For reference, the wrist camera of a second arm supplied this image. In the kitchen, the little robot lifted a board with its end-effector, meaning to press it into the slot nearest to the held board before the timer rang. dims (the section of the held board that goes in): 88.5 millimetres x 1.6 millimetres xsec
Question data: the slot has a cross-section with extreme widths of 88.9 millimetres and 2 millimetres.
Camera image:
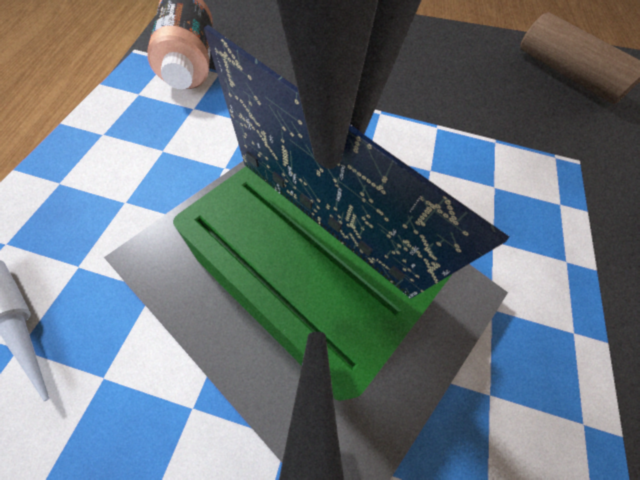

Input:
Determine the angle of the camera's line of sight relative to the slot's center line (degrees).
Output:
28 degrees

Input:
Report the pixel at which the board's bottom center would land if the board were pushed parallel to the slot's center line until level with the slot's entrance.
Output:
(321, 237)

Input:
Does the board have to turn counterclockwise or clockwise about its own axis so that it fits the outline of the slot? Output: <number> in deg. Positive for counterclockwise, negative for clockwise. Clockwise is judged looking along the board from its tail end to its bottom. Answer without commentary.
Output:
-2

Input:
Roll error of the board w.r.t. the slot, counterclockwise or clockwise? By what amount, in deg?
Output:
counterclockwise, 2 degrees

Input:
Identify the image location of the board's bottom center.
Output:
(323, 226)

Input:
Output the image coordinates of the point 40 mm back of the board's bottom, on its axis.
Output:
(331, 170)

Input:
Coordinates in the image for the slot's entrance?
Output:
(314, 242)

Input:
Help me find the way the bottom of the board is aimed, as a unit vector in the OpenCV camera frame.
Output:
[-0.05, 0.36, 0.93]

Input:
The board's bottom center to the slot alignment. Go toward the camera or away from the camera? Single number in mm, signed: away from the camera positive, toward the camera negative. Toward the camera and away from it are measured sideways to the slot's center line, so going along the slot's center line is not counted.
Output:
-2.8

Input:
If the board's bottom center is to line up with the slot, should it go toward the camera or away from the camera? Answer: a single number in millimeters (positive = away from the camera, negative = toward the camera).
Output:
-2.8

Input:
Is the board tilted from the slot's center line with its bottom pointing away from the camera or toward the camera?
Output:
away

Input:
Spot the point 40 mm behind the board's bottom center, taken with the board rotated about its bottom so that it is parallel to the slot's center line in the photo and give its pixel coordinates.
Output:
(333, 157)

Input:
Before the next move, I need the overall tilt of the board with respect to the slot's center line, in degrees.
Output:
7 degrees
